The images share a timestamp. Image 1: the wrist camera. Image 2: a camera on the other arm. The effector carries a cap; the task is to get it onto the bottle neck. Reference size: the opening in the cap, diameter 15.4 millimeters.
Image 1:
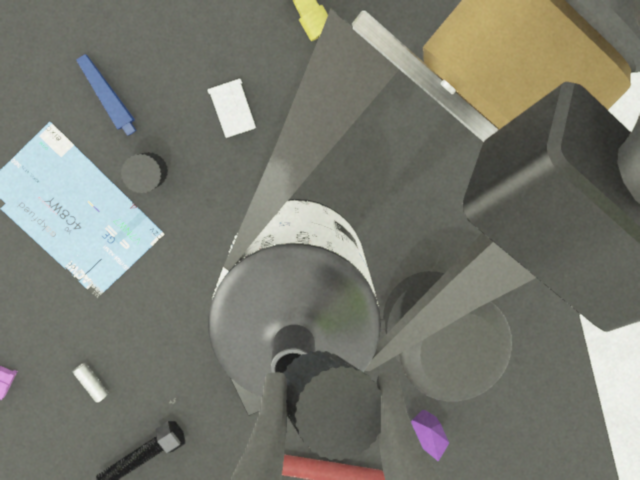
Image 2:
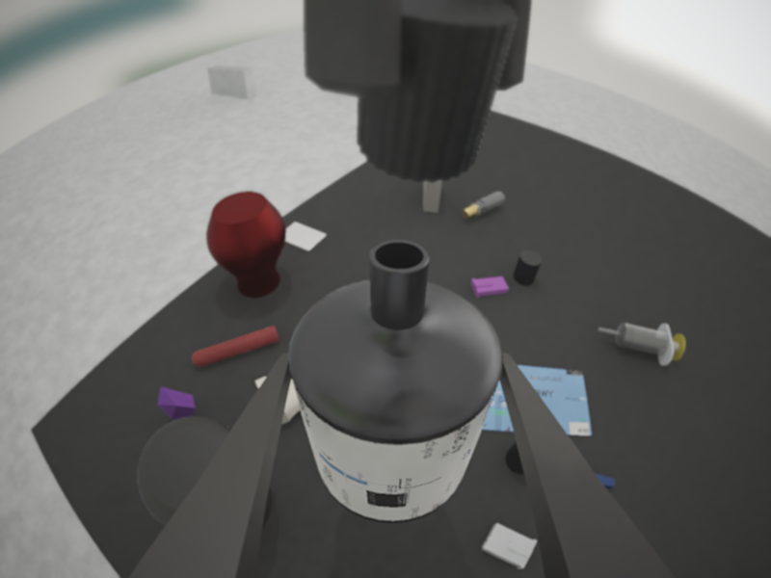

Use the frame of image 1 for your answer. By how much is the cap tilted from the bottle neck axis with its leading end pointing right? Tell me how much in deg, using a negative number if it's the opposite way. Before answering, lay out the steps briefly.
Leading end at (317,389)
20 mm back along its center line: (335,407)
If it were straight, that would be at (319,435)
The difference has a component of 15.7 px right
At about 4.38 px/mm, that's 15.7 / 4.38 = 3.6 mm
Its back end leans asin(3.6 / 20) = 10° that way, so its leading end points left
=> -10
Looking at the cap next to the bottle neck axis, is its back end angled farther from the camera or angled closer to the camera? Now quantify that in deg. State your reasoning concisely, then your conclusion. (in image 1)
Leading end at (317,389)
20 mm back along its center line: (335,407)
If it were straight, that would be at (319,435)
The difference has a component of 24.3 px closer to the camera
At about 3.82 px/mm, that's 24.3 / 3.82 = 6.4 mm
Its back end leans asin(6.4 / 20) = 19° that way, so its leading end points farther from the camera
=> Closer, 19 deg
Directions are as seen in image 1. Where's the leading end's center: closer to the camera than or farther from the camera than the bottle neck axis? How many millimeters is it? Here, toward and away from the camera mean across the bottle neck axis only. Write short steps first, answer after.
Image 1: leading end at (317,389), bottle neck at (293,369)
Image 2: leading end at (417,140), bottle neck at (399,255)
Let g be the gap along the axis, d the offset away from image 1's camera, and s the offset to the right in image 1
s ≈ 7.0 mm
In image 1 it looks 5.0 mm out along the axis: 0.48 g + 0.88 d - 0.03 s = 5.0
In image 2 it looks 19.4 mm out along the axis: 0.83 g + 0.41 d - 0.37 s = 19.4
Solving: g = 32.3 mm, d = -11.7 mm
=> Closer, 11.7 mm
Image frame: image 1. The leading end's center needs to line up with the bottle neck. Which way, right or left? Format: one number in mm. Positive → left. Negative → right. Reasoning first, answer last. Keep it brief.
Leading end at (317,389), bottle neck at (293,369)
Gap along the axis ≈ 32.2 mm
Pushed straight on, it lands at (315,335)
Its miss has a component of 22.5 px right
Scale that way ≈ 3.21 px/mm
Offset = 22.5 / 3.21 = 7.0 mm
=> 7.0
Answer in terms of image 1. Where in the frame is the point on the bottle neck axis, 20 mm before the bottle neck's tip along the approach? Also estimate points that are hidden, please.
(292,404)
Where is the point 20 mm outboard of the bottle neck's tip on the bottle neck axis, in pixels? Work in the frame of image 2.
(401,176)
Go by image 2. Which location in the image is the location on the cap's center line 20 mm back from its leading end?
(434,31)
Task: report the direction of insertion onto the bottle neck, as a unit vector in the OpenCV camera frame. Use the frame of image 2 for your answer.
[-0.01, 0.78, 0.62]
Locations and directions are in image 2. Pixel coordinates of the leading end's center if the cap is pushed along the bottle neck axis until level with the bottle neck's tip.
(410,290)
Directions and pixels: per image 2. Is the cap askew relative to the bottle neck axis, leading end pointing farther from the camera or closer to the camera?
Farther
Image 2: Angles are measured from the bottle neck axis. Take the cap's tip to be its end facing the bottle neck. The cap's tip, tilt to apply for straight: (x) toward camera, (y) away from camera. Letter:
x
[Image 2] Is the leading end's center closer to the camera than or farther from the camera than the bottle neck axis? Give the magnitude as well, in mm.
Closer, 13.4 mm
